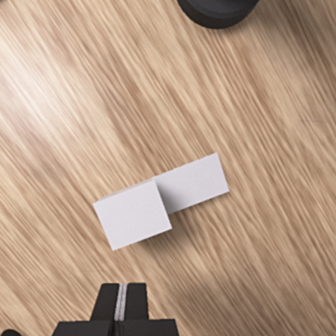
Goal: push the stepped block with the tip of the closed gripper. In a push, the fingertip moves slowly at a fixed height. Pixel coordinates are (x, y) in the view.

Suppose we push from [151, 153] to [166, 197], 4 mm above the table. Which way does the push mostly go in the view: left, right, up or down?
down

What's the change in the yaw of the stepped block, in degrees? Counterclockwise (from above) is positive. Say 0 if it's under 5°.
-25
